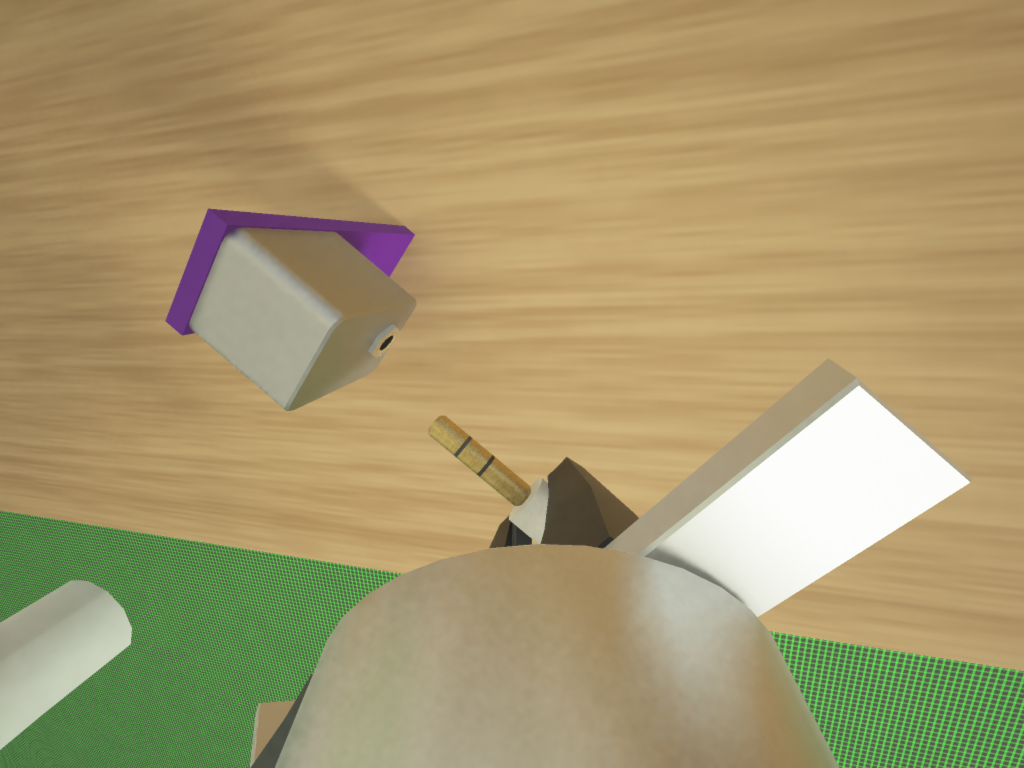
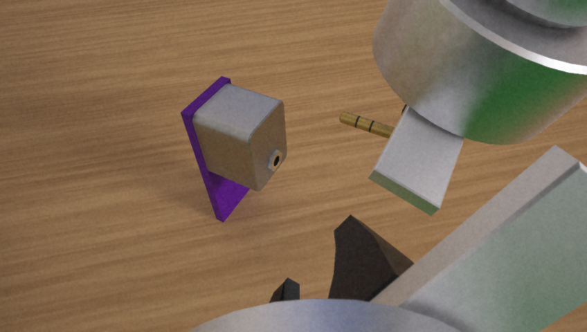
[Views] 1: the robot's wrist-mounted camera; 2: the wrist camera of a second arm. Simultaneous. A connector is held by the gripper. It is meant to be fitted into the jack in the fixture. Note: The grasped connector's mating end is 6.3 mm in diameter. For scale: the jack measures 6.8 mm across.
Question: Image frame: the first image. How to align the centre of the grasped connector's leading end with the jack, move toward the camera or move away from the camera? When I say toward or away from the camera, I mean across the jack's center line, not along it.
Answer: away
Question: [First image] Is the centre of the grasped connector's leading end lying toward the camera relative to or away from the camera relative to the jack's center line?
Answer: toward
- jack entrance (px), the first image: [386, 342]
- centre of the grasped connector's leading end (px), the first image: [434, 422]
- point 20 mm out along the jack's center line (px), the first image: [430, 380]
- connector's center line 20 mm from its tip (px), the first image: [494, 473]
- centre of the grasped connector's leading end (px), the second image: [340, 116]
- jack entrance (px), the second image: [276, 160]
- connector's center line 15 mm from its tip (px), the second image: [368, 125]
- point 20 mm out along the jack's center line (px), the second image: [305, 172]
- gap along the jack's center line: 34 mm
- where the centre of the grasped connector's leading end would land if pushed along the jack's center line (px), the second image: [283, 97]
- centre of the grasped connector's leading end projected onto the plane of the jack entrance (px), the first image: [331, 335]
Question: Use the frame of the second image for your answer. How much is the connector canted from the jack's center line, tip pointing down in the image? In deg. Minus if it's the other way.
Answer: -0.7
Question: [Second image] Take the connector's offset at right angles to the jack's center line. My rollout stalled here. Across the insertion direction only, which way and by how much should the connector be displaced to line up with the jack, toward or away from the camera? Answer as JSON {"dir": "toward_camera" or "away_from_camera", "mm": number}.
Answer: {"dir": "away_from_camera", "mm": 20}
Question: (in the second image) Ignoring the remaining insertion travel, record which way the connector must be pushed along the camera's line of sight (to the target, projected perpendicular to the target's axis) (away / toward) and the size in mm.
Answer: Away, 20 mm
